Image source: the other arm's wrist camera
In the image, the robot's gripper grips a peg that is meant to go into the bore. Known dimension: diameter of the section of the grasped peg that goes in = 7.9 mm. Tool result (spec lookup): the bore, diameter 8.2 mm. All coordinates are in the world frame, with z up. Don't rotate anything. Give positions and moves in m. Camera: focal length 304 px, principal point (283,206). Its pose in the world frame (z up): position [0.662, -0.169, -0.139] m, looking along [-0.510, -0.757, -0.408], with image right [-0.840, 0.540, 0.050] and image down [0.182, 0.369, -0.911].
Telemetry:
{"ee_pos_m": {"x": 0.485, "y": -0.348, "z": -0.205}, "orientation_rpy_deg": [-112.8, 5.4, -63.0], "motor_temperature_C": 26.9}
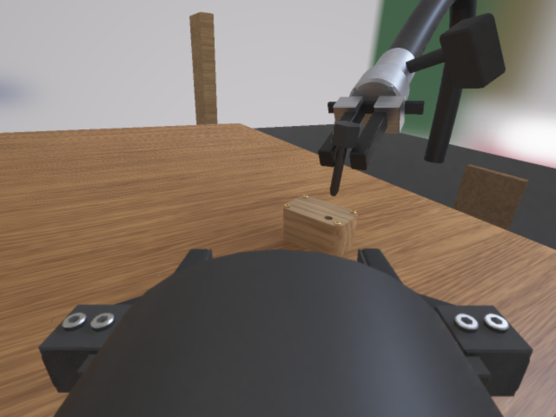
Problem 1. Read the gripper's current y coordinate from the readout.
-0.348 m
